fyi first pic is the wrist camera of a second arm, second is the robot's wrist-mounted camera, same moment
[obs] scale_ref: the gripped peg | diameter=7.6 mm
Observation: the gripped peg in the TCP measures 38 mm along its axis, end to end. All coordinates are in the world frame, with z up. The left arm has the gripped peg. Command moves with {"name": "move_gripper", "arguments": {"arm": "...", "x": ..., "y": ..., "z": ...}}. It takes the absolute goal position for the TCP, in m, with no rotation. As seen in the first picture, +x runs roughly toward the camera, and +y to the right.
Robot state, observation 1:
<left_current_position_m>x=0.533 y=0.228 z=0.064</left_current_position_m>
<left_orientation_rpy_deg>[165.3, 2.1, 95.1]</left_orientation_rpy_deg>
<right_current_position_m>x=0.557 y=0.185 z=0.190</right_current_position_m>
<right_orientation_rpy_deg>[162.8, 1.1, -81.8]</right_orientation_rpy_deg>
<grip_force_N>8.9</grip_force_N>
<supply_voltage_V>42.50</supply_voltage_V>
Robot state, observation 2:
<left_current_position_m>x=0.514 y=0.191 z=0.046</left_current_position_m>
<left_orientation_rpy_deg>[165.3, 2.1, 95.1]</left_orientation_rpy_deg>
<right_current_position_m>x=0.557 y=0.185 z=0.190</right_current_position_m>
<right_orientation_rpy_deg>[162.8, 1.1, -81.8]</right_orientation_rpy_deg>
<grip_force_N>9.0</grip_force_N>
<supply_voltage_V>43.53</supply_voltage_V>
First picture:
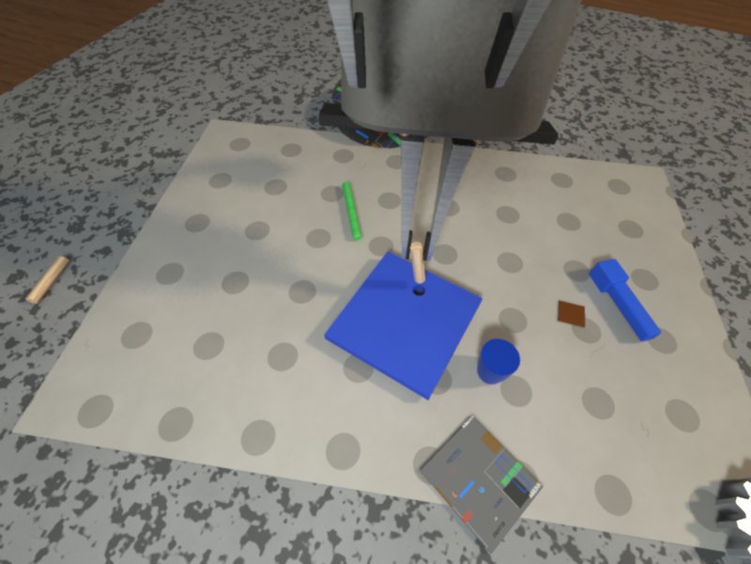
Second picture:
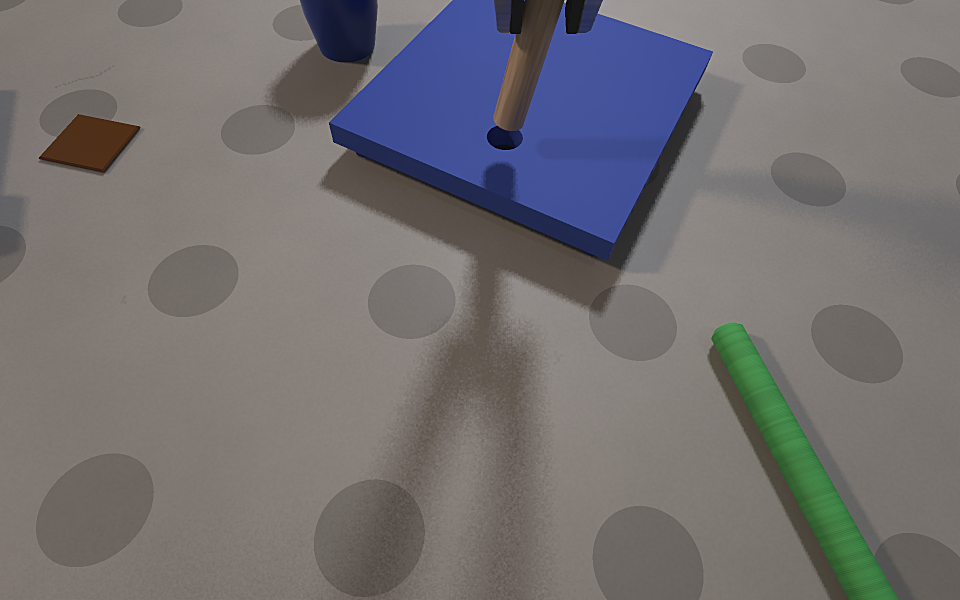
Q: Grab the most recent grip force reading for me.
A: 9.0 N

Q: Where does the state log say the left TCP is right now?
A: x=0.514 y=0.191 z=0.046

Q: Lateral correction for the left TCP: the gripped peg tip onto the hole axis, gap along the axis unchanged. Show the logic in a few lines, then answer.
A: Now at x=0.514 y=0.191 z=0.046
Move by x=0.004 y=0.001 z=0.000
x: 0.514 + 0.004 = 0.518
y: 0.191 + 0.001 = 0.192
z: 0.046 + 0.000 = 0.046
Final answer: {"name": "move_gripper", "arguments": {"arm": "left", "x": 0.518, "y": 0.192, "z": 0.046}}

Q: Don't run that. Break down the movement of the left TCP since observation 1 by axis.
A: x=-0.019 y=-0.037 z=-0.018
